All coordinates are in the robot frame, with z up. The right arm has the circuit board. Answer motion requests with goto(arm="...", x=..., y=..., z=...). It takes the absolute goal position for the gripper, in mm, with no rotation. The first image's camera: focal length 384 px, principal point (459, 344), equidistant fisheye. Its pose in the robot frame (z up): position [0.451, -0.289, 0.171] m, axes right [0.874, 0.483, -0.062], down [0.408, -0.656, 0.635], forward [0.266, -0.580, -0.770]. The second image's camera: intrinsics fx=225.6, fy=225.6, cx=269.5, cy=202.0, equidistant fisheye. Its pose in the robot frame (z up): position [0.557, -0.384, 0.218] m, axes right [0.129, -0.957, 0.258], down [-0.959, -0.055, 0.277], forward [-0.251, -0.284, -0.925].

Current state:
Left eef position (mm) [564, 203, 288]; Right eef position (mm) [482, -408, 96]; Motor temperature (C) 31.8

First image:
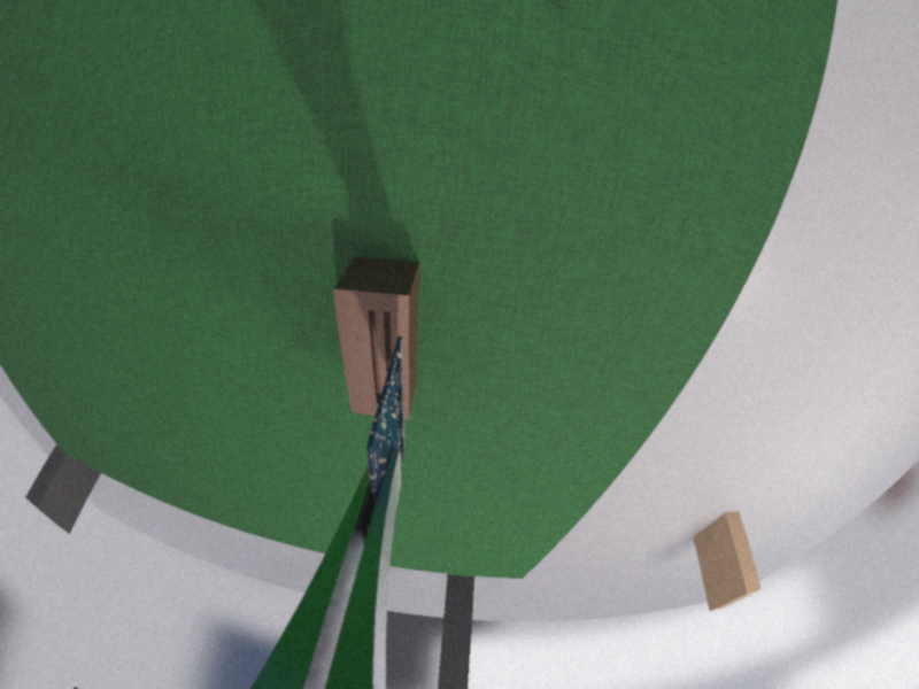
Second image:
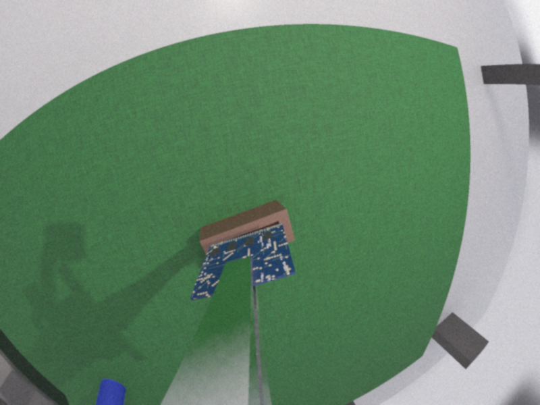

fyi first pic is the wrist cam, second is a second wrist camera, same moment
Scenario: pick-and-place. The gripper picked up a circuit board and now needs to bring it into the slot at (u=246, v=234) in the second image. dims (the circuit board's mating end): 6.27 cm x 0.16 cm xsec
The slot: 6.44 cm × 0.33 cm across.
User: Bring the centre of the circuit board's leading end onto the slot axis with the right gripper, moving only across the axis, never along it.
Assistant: goto(arm="right", x=473, y=-413, z=96)

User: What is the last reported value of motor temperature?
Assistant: 31.8 C

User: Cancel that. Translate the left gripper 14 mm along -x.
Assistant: goto(arm="left", x=550, y=203, z=288)
